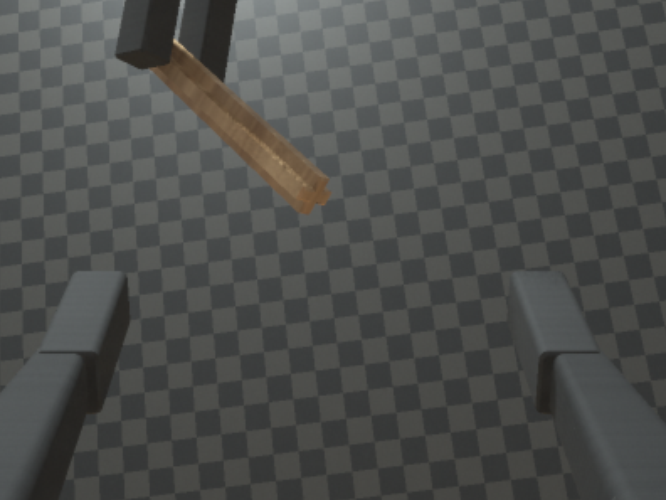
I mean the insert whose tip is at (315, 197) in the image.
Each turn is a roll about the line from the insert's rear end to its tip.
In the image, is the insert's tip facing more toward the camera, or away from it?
Toward
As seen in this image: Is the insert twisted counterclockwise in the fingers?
Yes
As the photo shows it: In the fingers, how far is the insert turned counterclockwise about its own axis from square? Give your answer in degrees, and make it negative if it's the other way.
7
